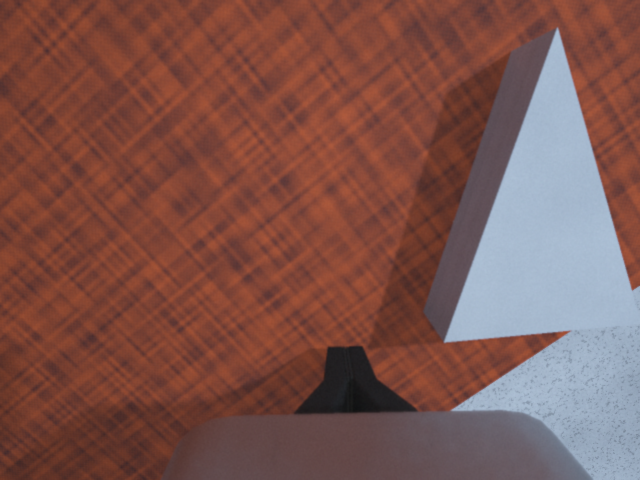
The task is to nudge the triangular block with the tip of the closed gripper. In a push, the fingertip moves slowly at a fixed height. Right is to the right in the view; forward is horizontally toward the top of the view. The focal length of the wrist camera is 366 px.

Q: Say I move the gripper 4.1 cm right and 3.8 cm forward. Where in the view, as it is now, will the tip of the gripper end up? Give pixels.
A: [464, 273]

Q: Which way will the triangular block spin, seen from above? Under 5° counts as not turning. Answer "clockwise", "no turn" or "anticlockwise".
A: anticlockwise

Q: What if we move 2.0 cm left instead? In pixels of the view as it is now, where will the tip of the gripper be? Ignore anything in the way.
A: [292, 370]

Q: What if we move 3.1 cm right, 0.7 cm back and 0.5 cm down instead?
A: [422, 377]

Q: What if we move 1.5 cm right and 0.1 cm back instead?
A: [385, 372]
